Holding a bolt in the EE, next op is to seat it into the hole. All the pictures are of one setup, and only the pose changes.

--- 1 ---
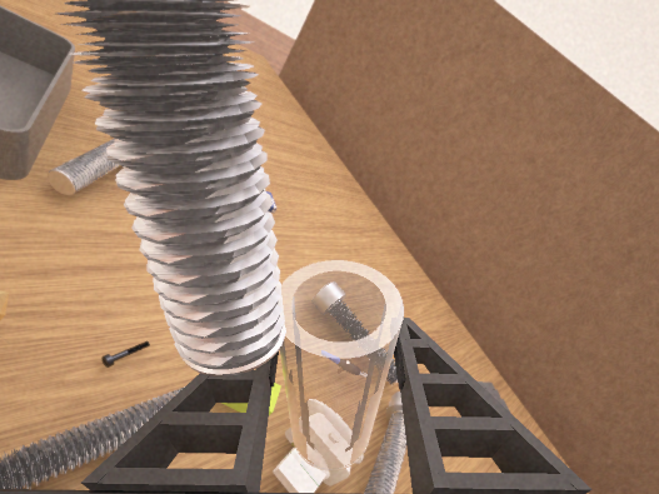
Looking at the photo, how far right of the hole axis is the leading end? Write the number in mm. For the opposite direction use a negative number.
-22
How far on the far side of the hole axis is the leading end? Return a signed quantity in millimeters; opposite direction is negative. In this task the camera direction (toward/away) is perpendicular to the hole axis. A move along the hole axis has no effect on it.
-9
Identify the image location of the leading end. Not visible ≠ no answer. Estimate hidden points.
(234, 339)

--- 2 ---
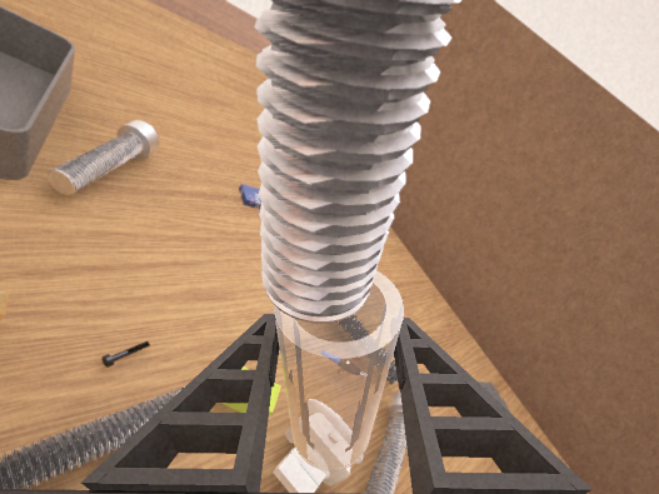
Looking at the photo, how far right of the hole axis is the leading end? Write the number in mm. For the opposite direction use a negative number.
-5
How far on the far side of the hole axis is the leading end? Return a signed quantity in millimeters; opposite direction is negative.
-5
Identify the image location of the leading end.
(316, 283)

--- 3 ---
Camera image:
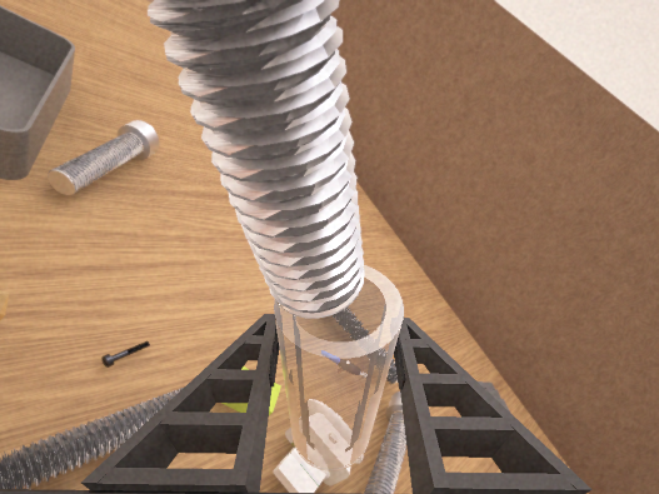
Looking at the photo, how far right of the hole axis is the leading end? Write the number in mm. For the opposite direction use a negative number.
-5
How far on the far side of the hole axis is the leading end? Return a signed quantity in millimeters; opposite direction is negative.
1
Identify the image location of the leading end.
(317, 281)

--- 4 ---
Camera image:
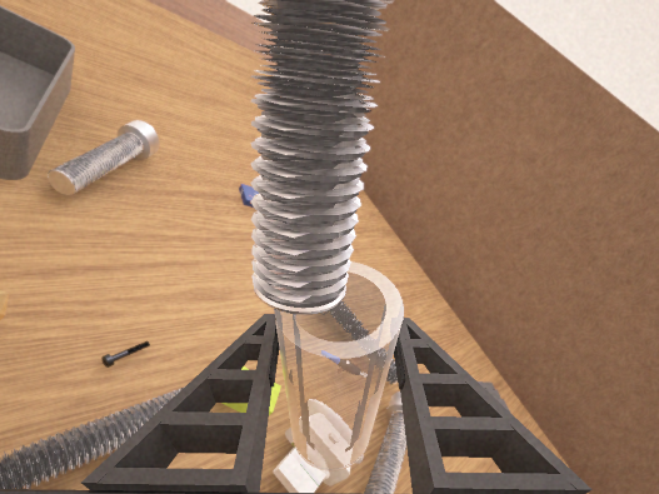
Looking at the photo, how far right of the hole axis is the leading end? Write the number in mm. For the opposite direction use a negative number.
-8
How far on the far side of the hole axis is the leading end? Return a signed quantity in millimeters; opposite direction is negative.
1
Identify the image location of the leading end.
(299, 289)

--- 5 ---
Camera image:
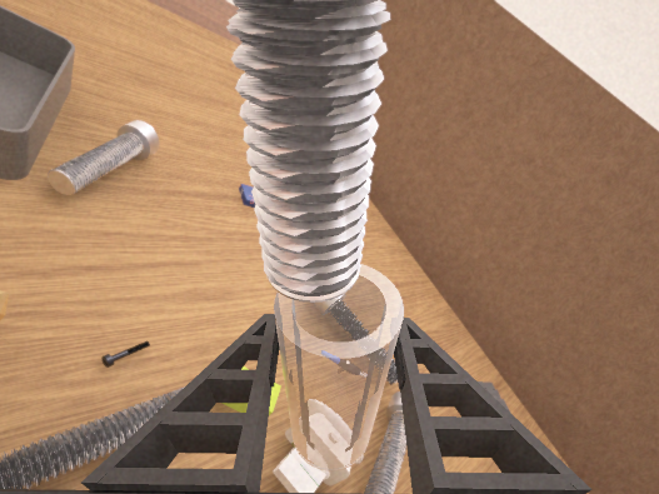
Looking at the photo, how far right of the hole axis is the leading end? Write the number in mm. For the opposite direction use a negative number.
-6
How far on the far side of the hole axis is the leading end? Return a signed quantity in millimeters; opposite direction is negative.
3
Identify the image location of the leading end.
(312, 269)

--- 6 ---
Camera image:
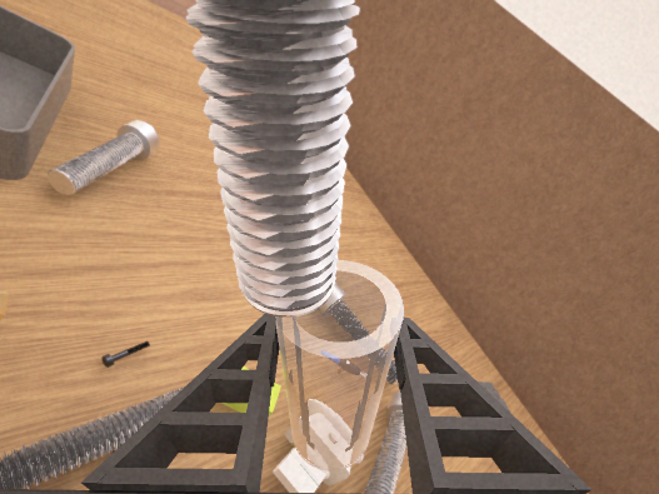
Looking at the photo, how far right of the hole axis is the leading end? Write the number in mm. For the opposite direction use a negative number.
-11
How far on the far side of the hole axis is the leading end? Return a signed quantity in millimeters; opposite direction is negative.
2
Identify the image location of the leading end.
(288, 283)

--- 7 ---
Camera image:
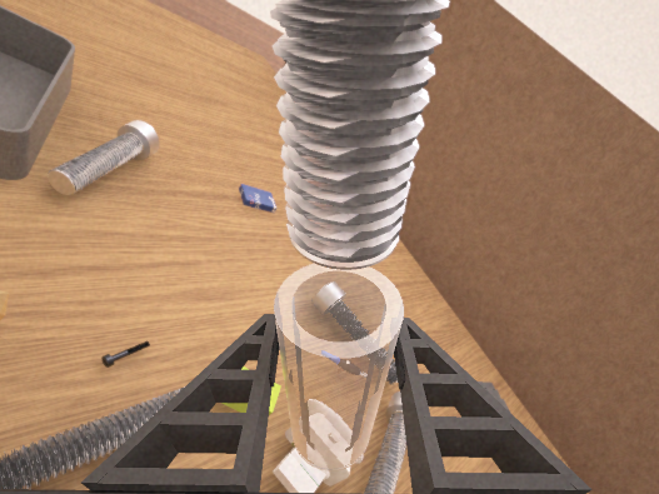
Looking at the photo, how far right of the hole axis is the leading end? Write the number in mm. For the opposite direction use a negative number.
0
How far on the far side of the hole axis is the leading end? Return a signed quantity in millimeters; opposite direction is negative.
0
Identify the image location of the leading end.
(343, 235)

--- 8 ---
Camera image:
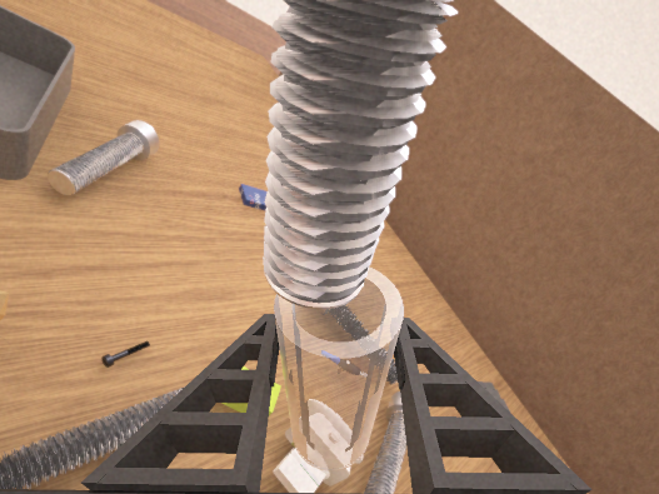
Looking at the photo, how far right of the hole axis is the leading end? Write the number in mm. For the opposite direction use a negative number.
-5
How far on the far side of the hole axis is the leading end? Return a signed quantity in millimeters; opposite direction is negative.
-1
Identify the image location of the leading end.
(314, 273)
